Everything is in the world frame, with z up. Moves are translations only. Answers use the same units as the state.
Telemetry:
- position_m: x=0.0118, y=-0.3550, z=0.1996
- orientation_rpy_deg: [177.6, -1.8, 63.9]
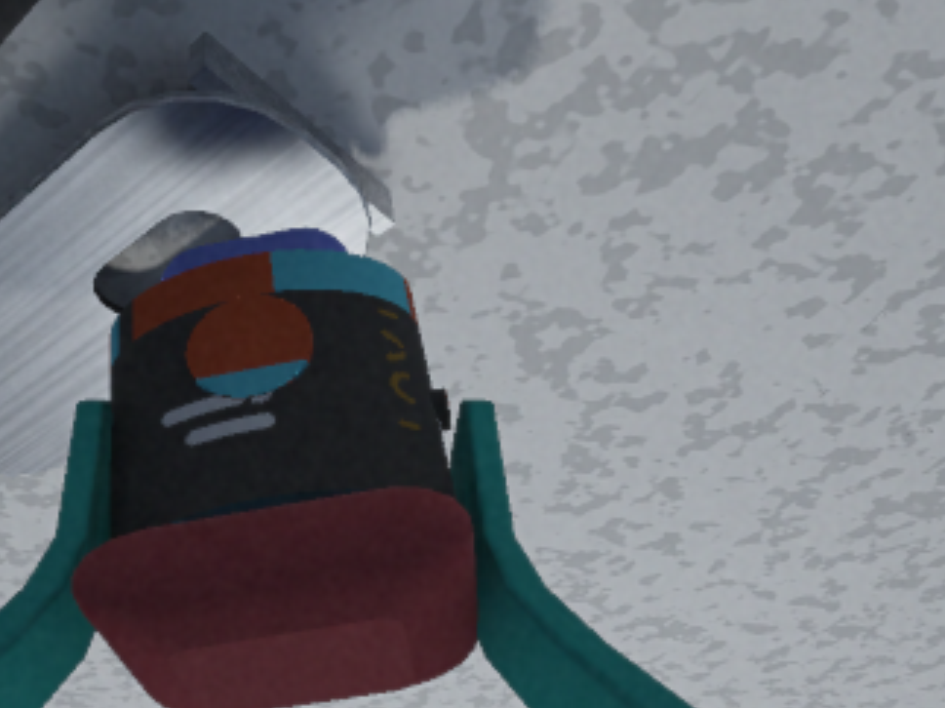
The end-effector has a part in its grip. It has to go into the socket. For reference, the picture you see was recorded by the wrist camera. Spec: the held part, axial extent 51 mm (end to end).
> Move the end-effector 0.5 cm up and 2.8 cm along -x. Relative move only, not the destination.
x=-0.0280, y=0.0000, z=0.0050

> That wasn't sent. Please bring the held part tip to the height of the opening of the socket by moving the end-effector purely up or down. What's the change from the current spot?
x=0.0000, y=0.0000, z=-0.0117
